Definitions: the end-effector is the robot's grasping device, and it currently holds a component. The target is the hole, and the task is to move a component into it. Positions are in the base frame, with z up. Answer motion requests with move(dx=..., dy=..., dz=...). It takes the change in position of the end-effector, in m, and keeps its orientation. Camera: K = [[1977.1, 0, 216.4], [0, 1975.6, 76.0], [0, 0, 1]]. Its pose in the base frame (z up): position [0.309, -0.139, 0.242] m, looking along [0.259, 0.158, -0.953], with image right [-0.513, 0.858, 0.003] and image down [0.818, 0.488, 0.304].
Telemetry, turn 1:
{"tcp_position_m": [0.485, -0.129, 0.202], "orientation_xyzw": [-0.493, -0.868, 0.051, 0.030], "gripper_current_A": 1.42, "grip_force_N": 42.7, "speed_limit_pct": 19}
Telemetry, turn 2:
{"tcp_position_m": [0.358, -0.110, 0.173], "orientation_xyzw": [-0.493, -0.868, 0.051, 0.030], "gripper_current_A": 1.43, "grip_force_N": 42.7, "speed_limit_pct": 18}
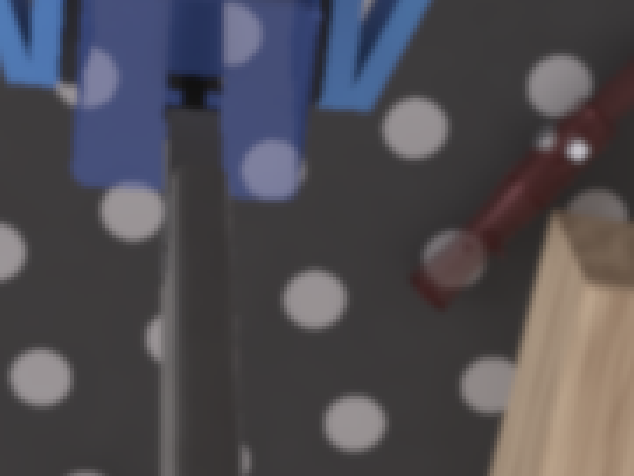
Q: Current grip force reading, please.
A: 42.7 N
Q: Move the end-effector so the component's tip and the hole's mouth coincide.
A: move(dx=-0.001, dy=0.000, dz=-0.004)
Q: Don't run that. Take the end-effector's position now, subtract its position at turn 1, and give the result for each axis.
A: [-0.127, 0.019, -0.029]
